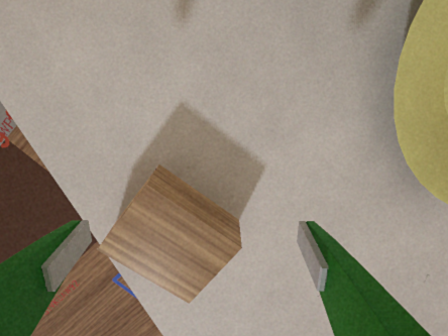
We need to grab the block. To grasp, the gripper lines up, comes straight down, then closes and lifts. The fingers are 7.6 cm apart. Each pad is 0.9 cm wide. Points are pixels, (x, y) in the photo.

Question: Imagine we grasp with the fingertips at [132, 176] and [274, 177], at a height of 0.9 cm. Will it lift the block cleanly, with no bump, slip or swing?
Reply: No
